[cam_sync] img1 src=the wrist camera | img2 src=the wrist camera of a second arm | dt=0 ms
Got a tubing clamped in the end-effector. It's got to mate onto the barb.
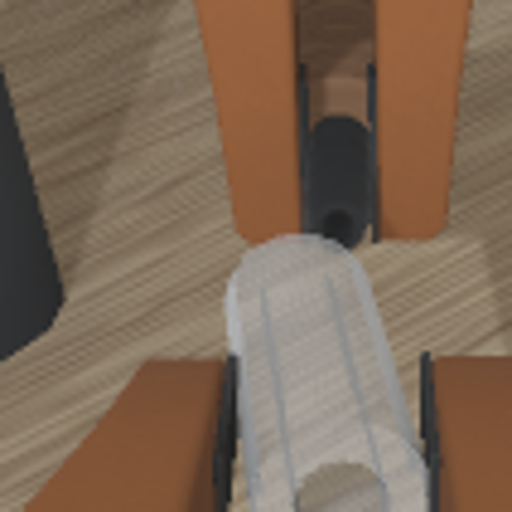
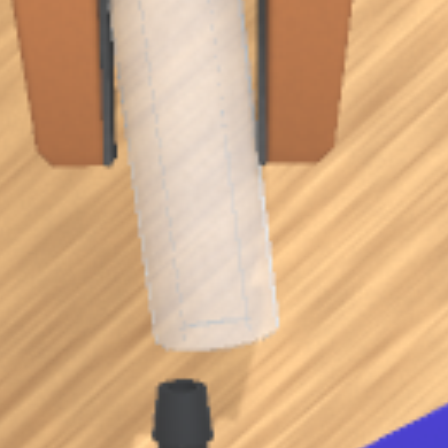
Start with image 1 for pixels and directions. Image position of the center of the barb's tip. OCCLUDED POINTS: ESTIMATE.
(338, 227)

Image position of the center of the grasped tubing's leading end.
(298, 301)

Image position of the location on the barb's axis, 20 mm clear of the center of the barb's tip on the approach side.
(337, 340)

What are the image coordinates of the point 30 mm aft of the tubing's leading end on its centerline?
(341, 504)

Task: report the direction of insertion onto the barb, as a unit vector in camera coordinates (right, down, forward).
[0.02, -0.33, 0.94]

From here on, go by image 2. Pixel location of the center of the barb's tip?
(181, 386)

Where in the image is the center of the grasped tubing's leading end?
(217, 334)

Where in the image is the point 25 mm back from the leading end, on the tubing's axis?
(180, 50)

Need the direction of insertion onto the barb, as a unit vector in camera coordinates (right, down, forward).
[0.02, 0.96, 0.27]

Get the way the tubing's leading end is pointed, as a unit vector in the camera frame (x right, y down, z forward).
[0.13, 0.96, 0.26]

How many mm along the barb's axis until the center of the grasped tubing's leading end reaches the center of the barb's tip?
3.4 mm

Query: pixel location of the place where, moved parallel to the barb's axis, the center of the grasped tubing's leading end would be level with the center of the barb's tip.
(217, 371)

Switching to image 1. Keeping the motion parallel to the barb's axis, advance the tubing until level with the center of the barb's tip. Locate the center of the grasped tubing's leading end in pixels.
(299, 283)

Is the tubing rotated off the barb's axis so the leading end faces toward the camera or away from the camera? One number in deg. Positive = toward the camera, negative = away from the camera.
0

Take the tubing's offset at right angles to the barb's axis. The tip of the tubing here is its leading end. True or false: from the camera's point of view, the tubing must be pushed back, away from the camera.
False

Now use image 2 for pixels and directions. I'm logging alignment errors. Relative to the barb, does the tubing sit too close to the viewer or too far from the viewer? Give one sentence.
It sits too far from the viewer.

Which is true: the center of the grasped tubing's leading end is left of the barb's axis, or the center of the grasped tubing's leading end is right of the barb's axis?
right

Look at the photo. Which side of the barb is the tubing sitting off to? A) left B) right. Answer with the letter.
B
